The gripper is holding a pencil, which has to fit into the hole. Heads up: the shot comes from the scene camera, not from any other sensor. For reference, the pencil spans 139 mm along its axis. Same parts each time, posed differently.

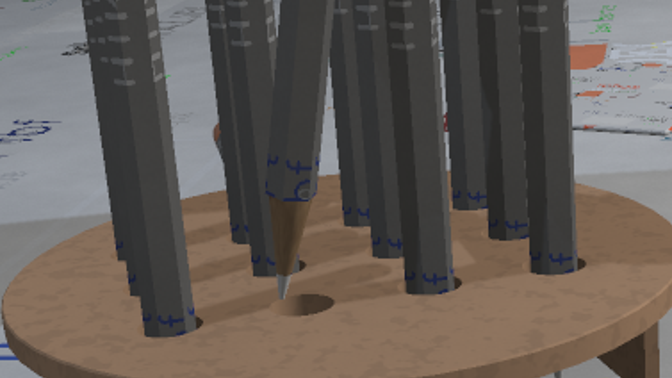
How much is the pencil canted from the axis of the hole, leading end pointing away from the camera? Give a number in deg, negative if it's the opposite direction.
5
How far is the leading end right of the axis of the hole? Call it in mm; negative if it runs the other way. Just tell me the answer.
-3.8
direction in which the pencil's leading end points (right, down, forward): [-0.09, 0.91, 0.40]

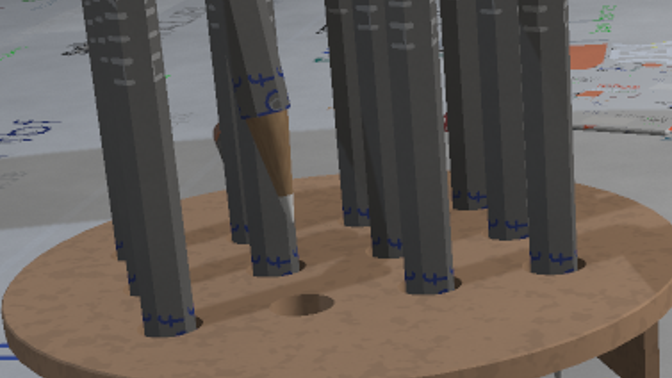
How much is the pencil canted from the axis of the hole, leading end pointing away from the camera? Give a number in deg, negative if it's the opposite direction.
-8
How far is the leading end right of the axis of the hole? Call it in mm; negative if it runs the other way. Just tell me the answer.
-0.3
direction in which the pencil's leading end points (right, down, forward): [0.23, 0.95, 0.20]

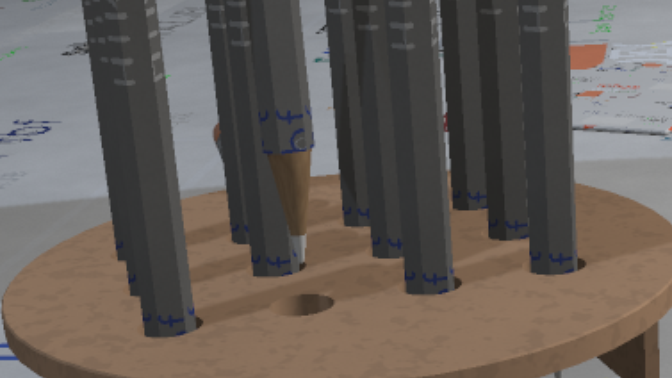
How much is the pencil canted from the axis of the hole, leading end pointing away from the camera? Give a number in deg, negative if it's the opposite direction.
-6
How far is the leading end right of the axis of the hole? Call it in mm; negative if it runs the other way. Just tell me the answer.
0.7
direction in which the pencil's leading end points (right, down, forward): [0.11, 0.97, 0.23]

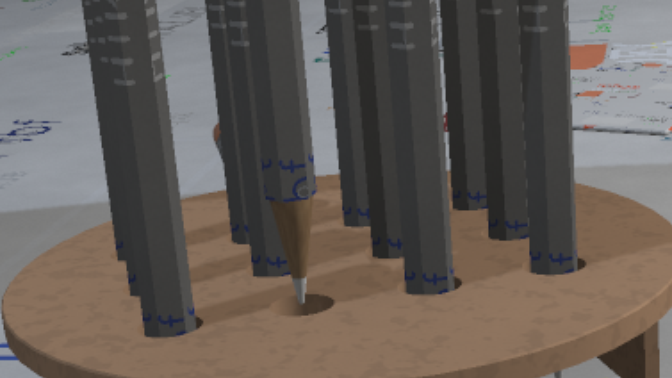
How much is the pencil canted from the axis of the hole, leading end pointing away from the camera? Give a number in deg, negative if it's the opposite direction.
0
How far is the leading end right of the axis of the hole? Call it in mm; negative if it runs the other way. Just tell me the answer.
0.0
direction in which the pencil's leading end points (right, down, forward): [0.09, 0.94, 0.33]

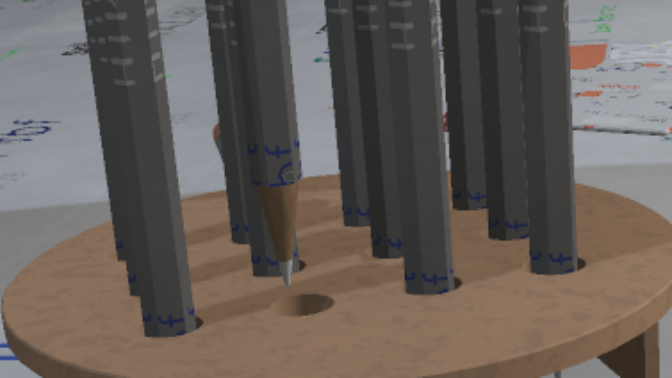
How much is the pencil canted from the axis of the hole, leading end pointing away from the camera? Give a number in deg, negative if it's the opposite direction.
2
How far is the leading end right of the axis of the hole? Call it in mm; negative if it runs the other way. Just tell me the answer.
-2.4
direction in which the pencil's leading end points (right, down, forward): [0.08, 0.93, 0.37]

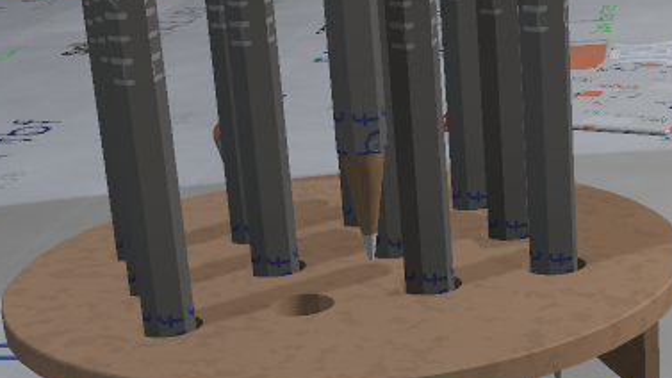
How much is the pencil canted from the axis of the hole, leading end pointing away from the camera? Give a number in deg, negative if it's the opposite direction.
0
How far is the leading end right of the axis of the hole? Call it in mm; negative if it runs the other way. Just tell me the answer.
14.1
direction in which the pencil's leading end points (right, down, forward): [0.09, 0.94, 0.33]
